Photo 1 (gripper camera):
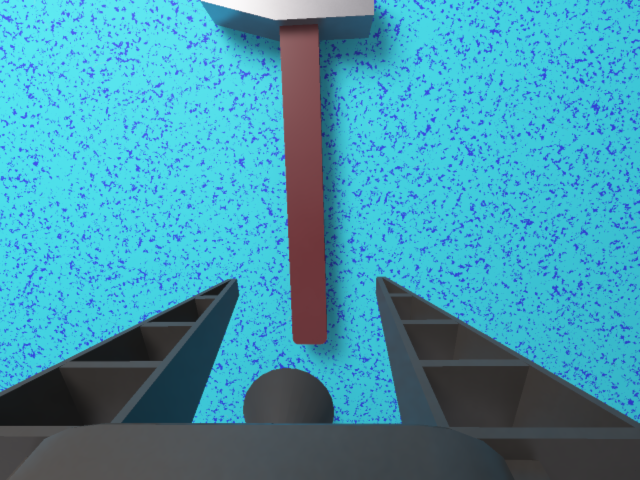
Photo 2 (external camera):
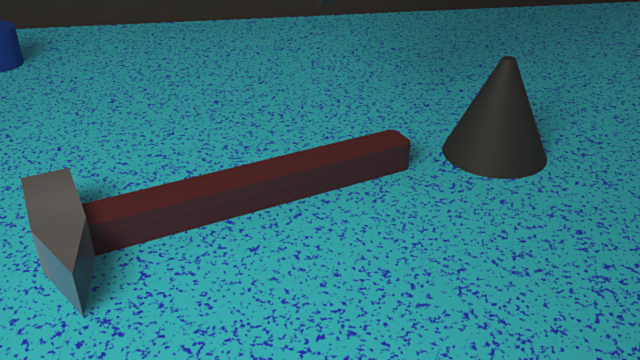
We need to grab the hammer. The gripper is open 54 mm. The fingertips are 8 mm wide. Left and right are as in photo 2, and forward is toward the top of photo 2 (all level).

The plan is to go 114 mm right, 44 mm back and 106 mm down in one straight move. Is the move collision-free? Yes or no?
Yes
